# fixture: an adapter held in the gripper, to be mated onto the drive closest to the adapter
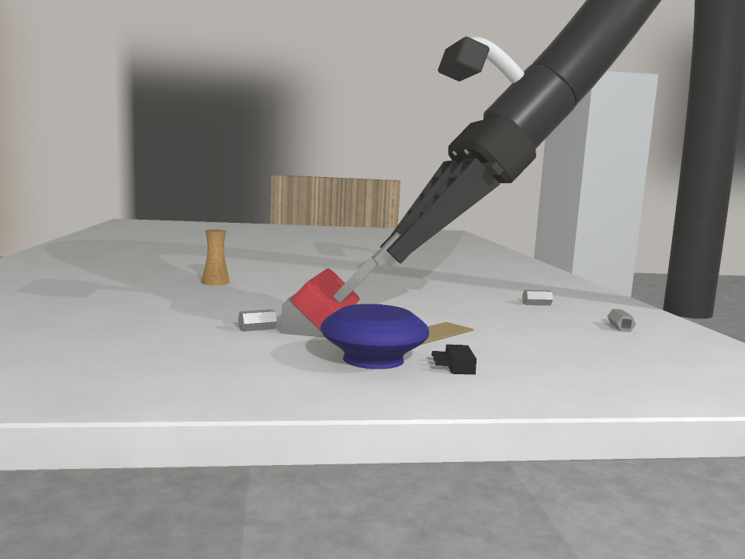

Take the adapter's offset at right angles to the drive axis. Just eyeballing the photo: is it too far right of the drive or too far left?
It's too far right.
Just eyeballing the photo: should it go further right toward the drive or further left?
It should go further left.
